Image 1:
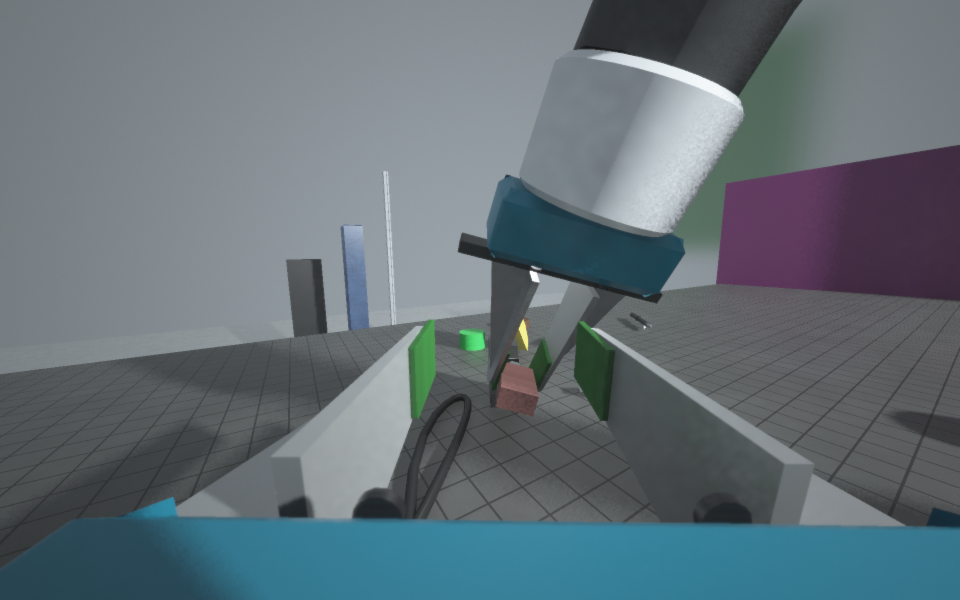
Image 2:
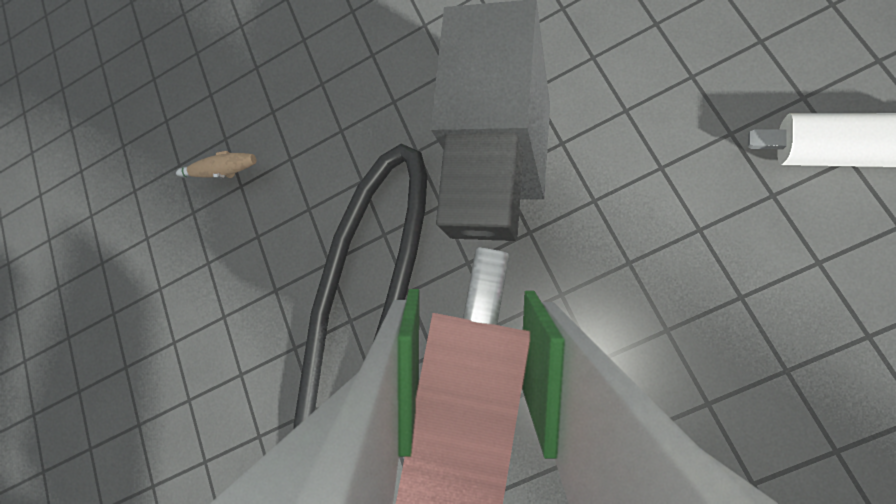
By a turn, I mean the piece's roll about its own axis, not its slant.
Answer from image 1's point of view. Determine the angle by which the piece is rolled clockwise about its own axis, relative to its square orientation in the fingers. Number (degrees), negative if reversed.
0
